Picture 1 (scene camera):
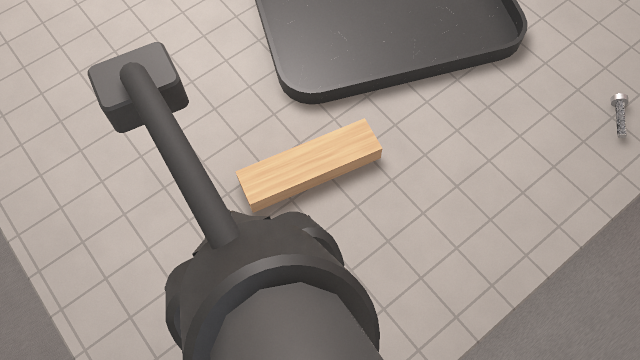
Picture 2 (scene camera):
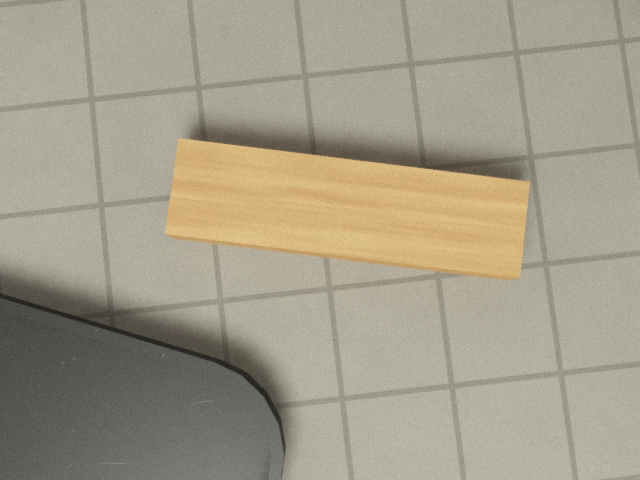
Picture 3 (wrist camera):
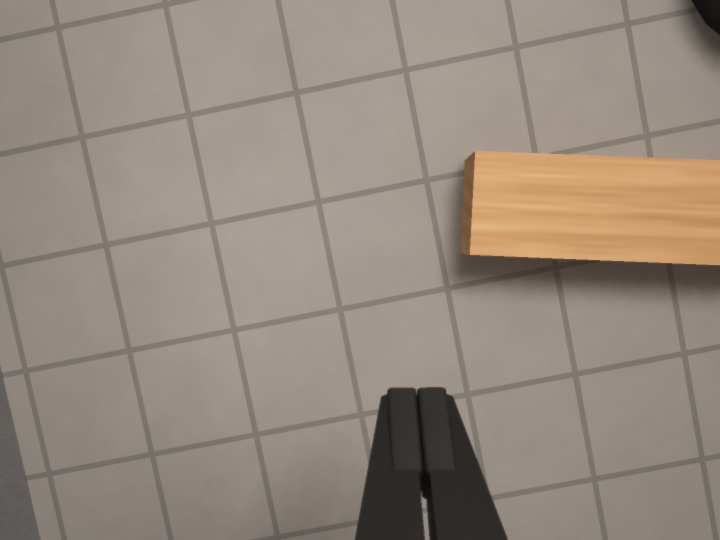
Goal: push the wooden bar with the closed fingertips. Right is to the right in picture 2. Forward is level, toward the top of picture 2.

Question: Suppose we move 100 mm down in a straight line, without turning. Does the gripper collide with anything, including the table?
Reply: Yes
